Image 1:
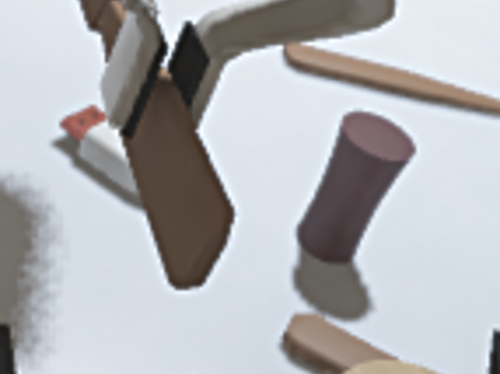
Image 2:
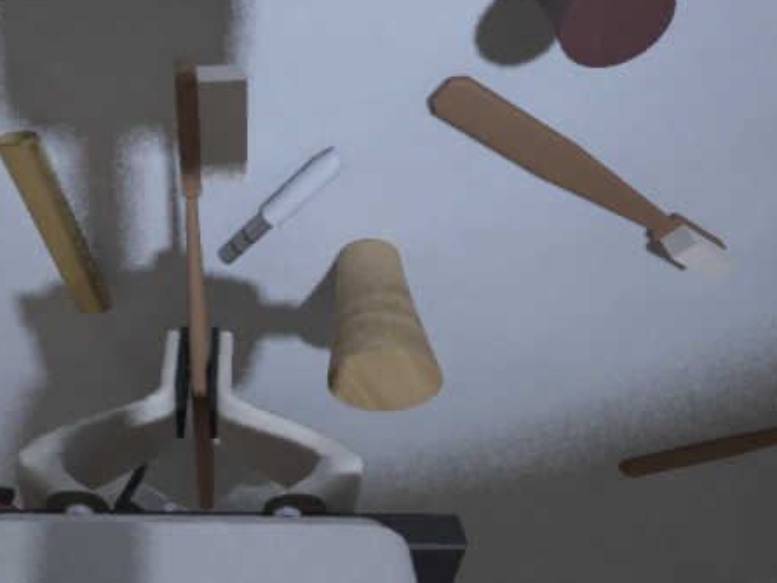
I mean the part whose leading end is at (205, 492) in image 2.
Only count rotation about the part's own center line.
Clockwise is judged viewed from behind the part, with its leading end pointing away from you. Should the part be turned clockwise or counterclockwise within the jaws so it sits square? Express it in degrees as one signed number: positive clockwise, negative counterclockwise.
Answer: +7
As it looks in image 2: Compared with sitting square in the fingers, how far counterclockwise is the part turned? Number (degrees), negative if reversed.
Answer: +7
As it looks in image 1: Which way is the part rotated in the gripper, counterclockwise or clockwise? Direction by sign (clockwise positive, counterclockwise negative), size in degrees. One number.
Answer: +7
